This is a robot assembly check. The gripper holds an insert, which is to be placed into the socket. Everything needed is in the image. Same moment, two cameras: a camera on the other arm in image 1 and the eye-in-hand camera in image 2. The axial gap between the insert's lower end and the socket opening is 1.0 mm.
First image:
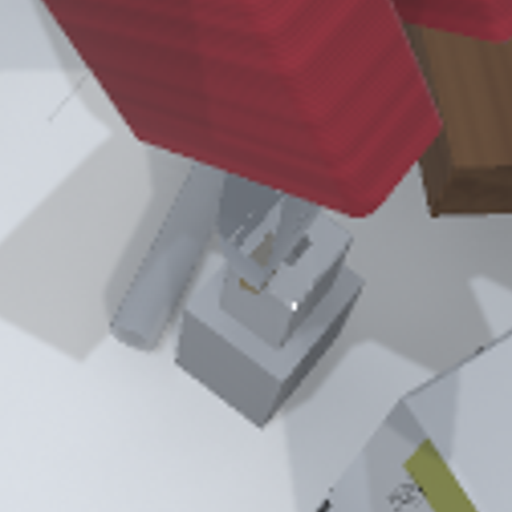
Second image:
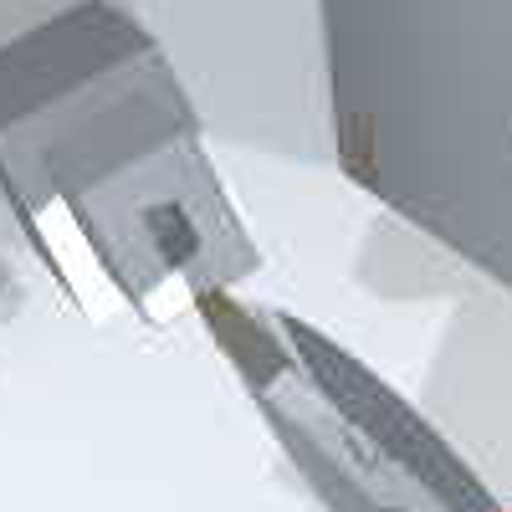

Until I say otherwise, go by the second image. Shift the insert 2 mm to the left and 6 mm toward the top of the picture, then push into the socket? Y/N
No. Swing the insert's tail end 4 degrees to the left and 5 degrees toward the top of the picture, pivoting on its leading end. Then make that move, and slide it straight in.
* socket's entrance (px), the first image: [292, 246]
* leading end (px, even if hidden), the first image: [258, 280]
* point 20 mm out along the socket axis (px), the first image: [321, 160]
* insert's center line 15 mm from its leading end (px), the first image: [270, 233]
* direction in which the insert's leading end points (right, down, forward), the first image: [0.03, 0.30, 0.95]
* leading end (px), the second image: [211, 308]
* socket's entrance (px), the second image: [173, 233]
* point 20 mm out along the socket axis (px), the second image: [261, 318]
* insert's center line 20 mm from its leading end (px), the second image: [325, 420]
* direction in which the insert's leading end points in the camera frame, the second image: [-0.52, -0.22, 0.83]
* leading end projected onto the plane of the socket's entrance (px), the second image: [208, 304]
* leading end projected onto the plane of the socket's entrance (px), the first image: [257, 283]
